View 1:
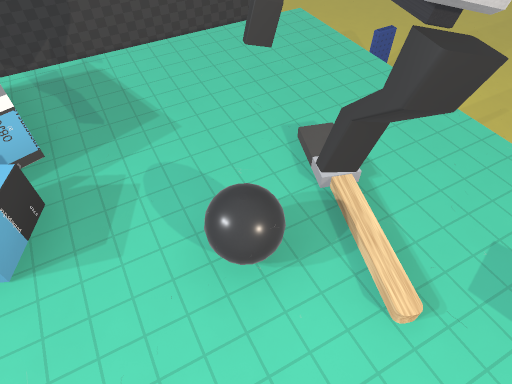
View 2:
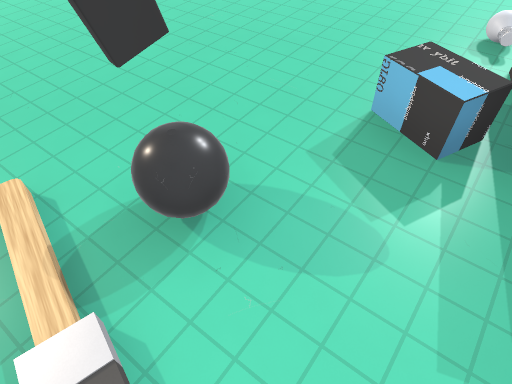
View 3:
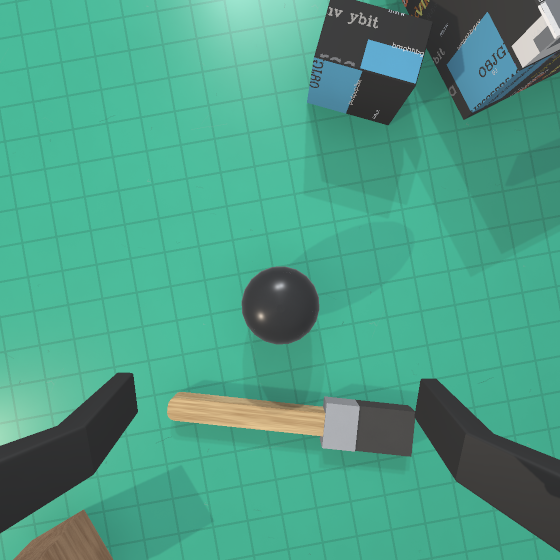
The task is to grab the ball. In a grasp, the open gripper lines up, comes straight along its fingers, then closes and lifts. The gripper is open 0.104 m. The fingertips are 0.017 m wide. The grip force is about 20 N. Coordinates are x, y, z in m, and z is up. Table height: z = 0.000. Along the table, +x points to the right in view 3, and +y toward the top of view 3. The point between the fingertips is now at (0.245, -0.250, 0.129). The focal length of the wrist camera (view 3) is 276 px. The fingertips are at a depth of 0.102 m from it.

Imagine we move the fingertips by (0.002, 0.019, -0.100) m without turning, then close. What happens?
It's held firmly, and lifts cleanly.

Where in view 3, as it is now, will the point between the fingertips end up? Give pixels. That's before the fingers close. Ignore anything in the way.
(280, 314)

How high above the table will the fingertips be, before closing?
0.029 m

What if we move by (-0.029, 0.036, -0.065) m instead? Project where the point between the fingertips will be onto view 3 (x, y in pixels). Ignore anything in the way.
(229, 293)

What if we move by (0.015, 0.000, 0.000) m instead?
(317, 396)

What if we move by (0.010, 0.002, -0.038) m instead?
(296, 362)

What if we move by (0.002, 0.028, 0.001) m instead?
(282, 319)

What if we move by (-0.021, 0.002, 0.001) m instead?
(218, 391)

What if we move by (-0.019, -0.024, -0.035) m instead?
(239, 415)

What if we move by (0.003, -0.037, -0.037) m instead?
(283, 441)

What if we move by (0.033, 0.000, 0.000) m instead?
(365, 395)
